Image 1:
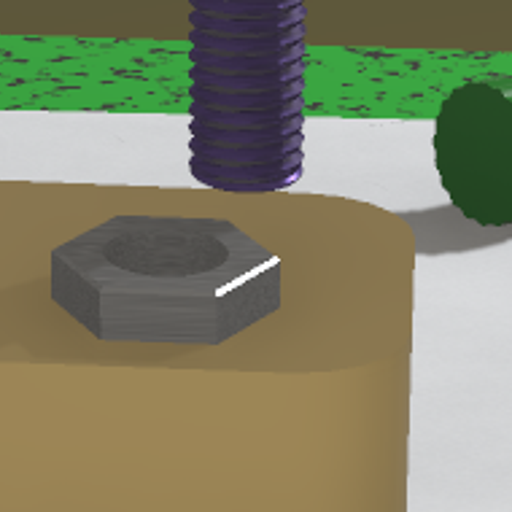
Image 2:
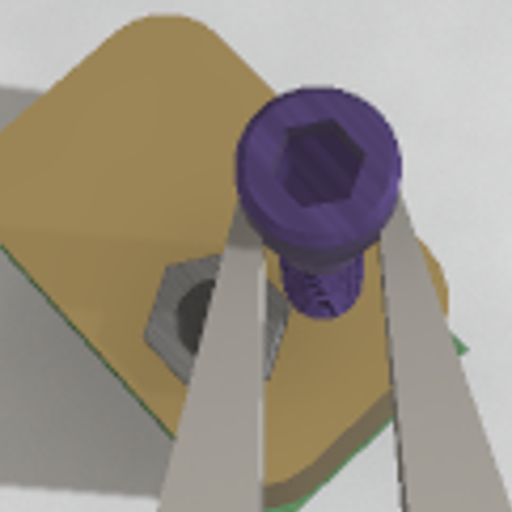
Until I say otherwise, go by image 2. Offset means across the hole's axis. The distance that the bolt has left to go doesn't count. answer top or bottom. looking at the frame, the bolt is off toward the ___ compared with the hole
top
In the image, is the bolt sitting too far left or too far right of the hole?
Right
